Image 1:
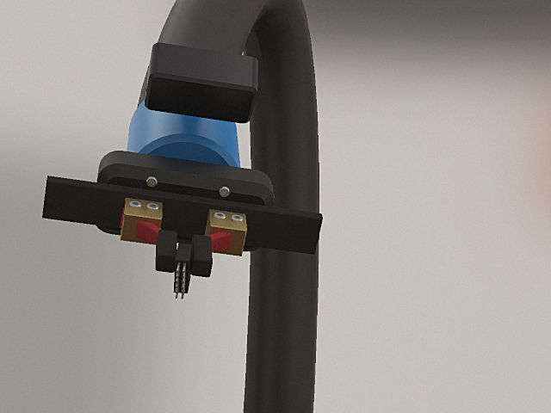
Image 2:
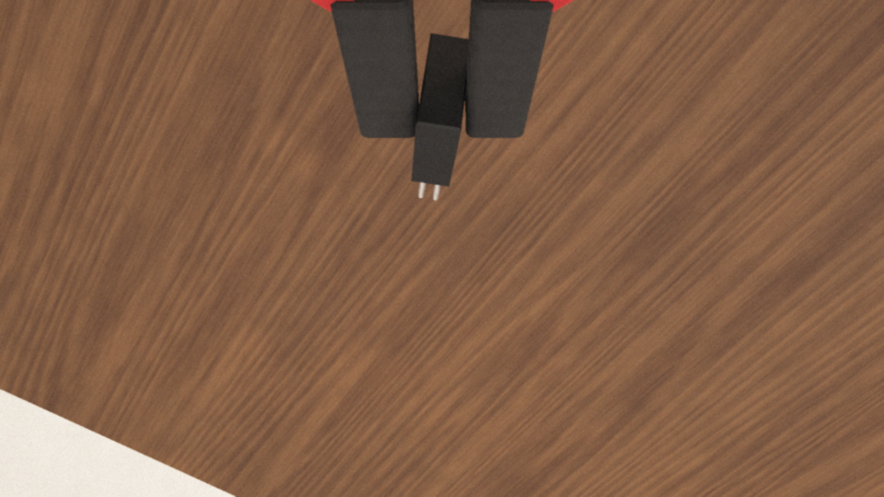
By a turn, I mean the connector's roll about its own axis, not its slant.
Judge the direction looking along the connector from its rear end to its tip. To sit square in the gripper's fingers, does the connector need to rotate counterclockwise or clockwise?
counterclockwise

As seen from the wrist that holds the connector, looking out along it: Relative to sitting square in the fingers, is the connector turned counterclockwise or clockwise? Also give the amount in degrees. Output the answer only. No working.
clockwise, 6°

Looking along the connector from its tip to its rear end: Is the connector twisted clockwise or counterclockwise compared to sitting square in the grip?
counterclockwise

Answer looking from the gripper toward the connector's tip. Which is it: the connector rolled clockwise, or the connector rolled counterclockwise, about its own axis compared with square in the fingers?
clockwise
